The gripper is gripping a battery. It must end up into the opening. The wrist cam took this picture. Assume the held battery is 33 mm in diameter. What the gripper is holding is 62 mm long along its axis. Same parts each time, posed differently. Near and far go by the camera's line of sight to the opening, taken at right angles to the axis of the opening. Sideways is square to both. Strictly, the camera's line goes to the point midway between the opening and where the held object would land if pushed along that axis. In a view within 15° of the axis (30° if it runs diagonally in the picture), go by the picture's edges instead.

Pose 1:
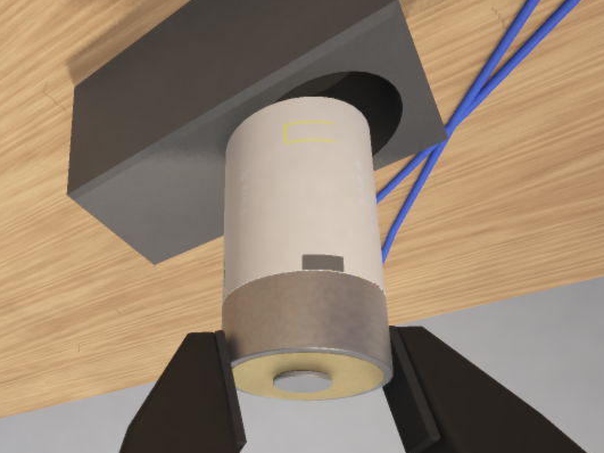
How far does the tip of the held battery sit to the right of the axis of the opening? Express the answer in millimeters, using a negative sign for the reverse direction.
-7
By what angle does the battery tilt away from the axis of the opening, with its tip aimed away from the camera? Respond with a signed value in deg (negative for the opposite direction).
-3
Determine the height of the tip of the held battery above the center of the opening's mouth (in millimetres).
4 mm

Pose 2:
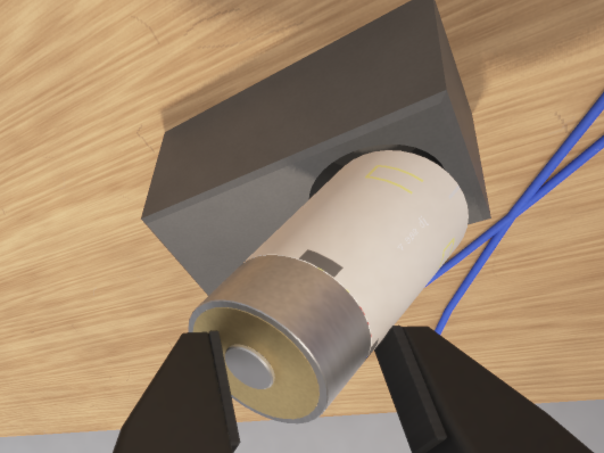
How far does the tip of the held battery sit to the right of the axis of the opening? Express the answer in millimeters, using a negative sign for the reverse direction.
4
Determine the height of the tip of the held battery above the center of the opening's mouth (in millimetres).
18 mm

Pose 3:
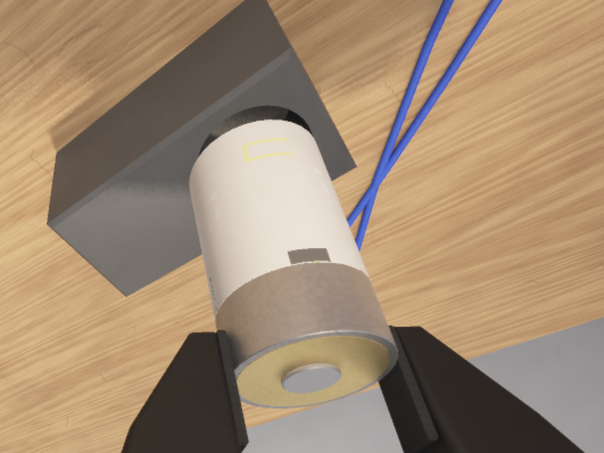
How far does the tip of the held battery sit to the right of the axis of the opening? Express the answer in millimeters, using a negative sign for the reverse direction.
-2
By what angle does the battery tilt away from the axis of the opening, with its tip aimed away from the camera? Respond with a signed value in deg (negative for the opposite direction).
-10
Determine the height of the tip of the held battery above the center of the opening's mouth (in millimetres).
23 mm

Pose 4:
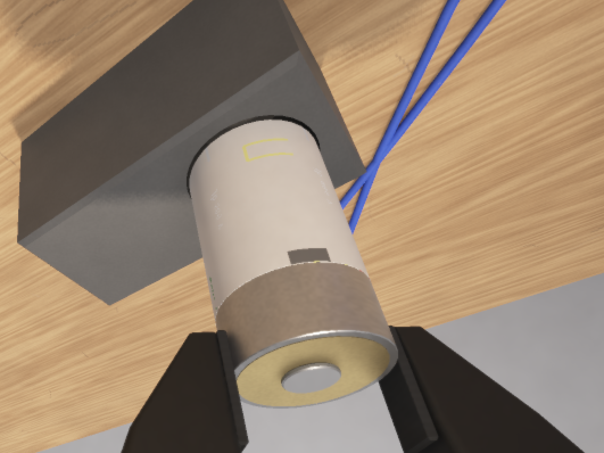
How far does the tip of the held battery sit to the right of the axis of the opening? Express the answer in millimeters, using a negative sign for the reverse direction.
0
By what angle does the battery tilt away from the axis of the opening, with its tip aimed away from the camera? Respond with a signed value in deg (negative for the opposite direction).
0
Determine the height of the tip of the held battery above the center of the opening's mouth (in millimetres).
0 mm

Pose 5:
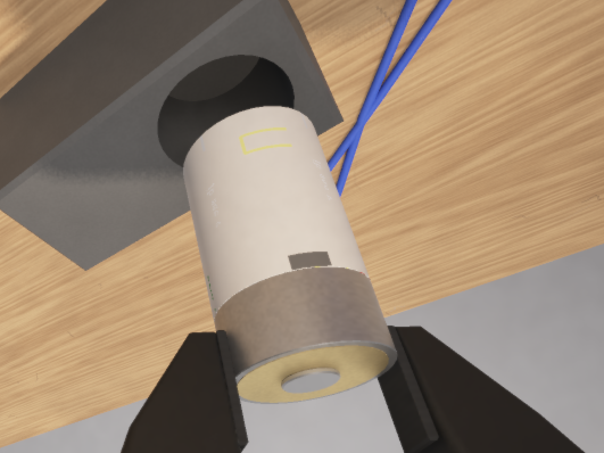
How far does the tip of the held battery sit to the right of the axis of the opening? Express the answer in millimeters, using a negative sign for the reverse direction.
3
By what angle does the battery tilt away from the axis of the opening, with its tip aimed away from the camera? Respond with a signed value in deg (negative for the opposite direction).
-6
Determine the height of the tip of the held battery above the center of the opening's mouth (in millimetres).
9 mm
